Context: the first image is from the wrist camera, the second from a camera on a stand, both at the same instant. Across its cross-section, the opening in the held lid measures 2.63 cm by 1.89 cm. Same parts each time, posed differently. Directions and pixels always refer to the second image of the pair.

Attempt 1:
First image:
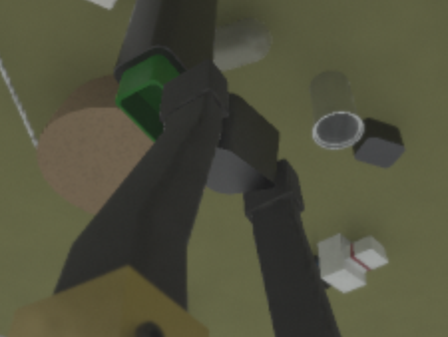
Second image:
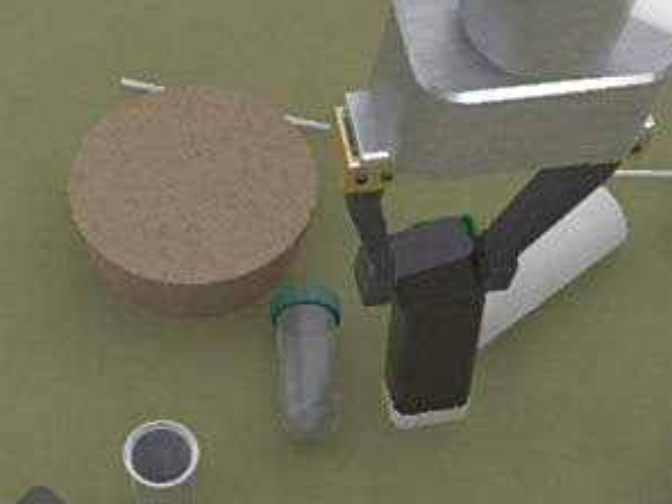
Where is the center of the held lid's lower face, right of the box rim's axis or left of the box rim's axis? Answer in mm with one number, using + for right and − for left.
-2
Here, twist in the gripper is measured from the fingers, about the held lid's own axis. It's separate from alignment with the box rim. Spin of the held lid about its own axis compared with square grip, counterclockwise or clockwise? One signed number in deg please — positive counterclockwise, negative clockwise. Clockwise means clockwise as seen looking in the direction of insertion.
-2
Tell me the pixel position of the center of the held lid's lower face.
[435, 282]
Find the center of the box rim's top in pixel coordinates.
[446, 237]

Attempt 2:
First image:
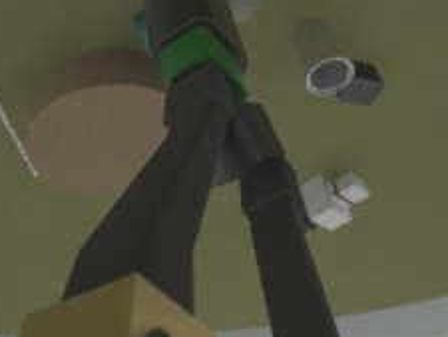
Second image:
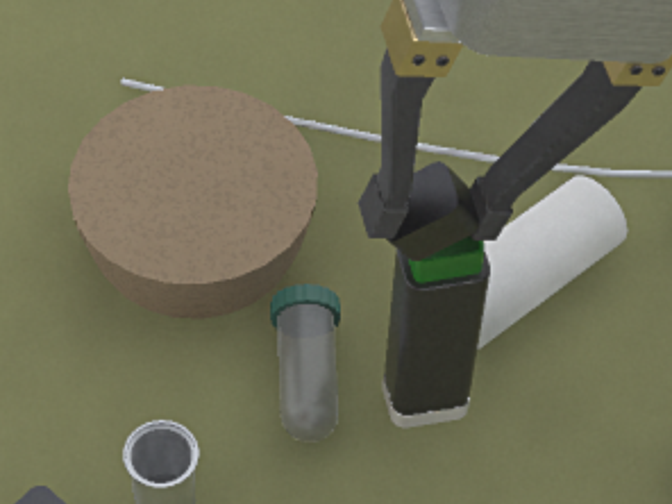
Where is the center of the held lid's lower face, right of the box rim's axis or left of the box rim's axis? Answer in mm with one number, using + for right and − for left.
-4
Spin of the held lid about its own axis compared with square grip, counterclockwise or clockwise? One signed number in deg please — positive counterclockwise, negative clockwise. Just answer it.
0
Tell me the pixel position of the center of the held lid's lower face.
[438, 222]
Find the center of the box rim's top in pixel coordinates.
[446, 237]

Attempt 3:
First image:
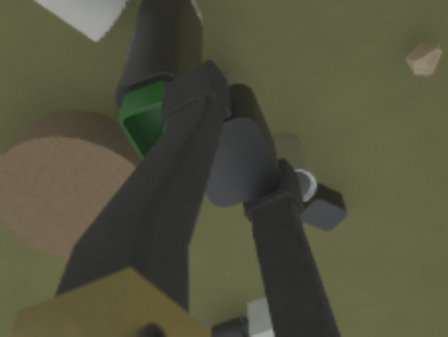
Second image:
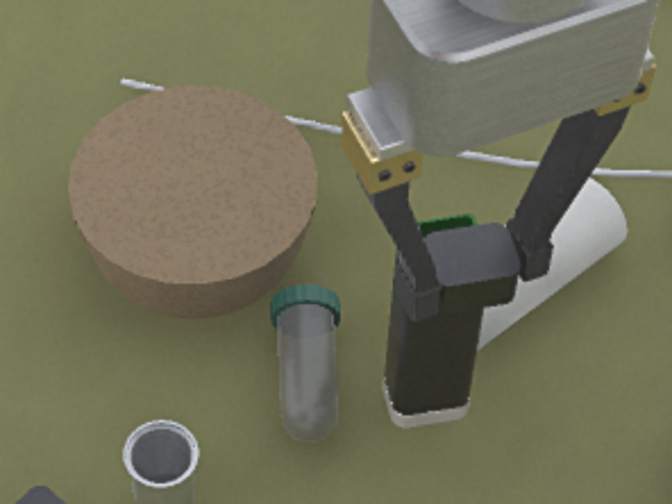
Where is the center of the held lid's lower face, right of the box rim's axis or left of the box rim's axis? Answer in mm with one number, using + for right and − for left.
+10
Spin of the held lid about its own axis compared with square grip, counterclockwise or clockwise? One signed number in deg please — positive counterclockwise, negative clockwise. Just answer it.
-12
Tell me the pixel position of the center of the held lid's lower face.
[467, 283]
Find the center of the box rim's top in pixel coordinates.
[446, 237]

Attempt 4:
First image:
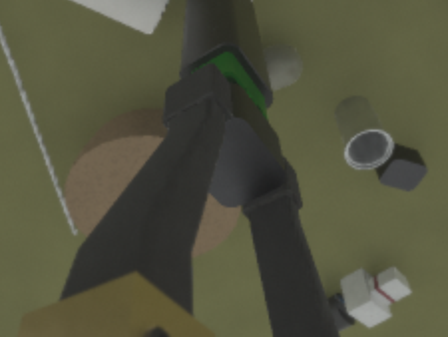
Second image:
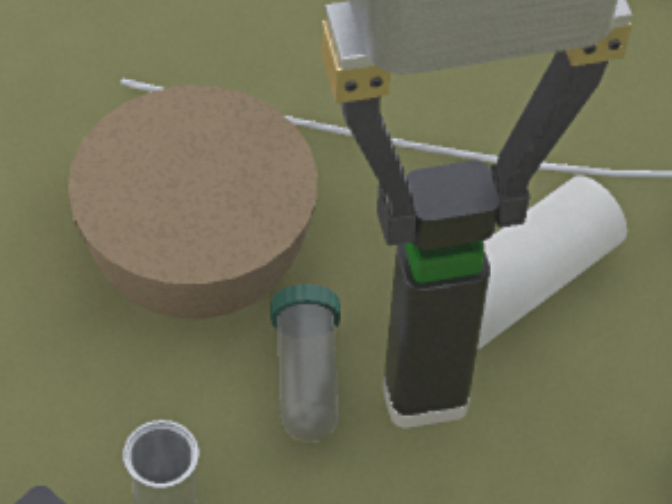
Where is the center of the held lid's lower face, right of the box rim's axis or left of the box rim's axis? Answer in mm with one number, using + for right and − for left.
0
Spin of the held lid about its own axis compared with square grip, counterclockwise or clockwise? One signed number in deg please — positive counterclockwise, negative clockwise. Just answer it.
0
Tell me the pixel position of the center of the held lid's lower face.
[448, 219]
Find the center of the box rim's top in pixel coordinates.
[446, 237]

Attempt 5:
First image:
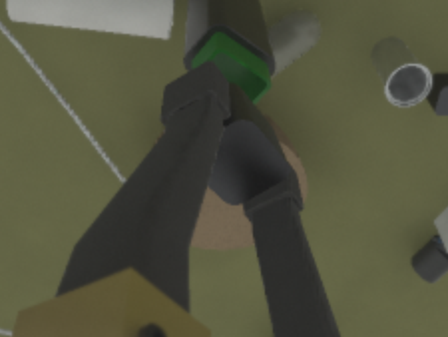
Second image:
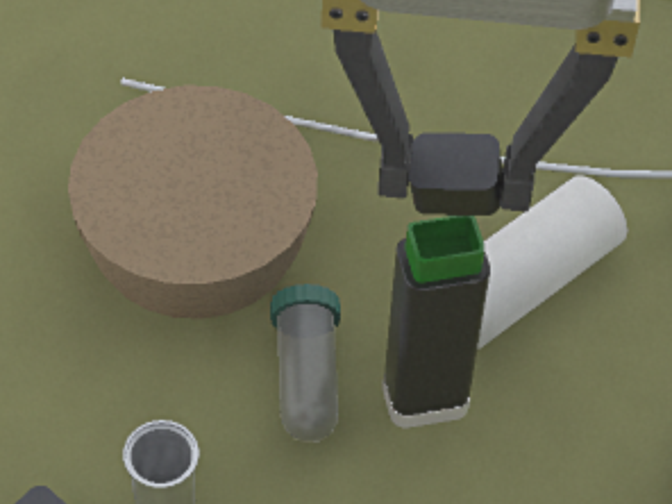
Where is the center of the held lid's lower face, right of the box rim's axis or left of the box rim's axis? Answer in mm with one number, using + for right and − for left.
+2
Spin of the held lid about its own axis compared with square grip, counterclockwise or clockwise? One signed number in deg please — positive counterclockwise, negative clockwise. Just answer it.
0
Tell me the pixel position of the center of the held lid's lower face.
[458, 187]
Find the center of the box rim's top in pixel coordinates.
[446, 237]
